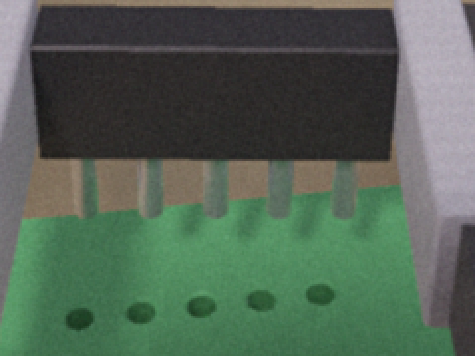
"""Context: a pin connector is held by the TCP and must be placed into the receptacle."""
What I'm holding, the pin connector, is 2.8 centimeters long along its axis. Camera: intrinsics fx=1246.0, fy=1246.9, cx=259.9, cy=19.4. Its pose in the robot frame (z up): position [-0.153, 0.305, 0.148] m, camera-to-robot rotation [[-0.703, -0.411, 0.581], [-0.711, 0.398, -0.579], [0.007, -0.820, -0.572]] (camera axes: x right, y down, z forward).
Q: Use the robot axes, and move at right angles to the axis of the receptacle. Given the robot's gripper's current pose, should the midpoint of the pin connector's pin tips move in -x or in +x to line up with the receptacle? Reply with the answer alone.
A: +x

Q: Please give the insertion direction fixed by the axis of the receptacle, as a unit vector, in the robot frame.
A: [0.00, 0.00, -1.00]

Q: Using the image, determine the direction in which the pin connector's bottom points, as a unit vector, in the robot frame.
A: [-0.01, 0.04, -1.00]

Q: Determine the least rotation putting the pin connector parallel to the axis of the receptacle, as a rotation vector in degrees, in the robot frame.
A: [-2, -1, 0]

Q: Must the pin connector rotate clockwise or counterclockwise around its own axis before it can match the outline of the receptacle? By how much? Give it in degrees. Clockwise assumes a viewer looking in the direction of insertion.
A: 7° counterclockwise

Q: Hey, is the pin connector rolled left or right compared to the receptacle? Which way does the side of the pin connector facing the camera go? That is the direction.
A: left

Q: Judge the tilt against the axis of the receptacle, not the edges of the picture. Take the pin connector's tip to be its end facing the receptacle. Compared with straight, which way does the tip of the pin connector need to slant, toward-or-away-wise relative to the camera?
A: Away from the camera

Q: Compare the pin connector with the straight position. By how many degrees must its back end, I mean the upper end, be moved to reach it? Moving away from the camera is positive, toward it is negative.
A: -2°

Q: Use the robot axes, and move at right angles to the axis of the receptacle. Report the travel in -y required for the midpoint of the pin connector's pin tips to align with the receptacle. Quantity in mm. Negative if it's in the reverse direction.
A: -2

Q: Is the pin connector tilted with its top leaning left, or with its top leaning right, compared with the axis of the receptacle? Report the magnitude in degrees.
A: 1° right
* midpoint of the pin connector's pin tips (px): [215, 210]
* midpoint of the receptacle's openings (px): [201, 304]
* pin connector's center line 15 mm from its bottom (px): [215, 114]
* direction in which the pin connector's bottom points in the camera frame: [-0.02, 0.84, 0.54]
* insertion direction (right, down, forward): [-0.01, 0.82, 0.57]
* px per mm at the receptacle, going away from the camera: 5.7
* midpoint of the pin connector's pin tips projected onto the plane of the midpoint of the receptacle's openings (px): [217, 300]
